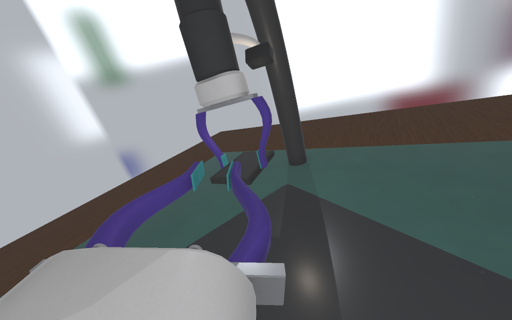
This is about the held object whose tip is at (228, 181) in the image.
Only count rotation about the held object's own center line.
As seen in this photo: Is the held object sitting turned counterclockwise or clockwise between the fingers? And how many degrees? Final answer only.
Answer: Clockwise, 5°
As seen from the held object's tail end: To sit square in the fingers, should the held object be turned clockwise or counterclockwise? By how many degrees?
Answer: Clockwise, 5°
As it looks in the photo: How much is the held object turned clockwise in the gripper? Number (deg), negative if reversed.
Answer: 5
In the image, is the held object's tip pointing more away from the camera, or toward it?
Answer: Toward
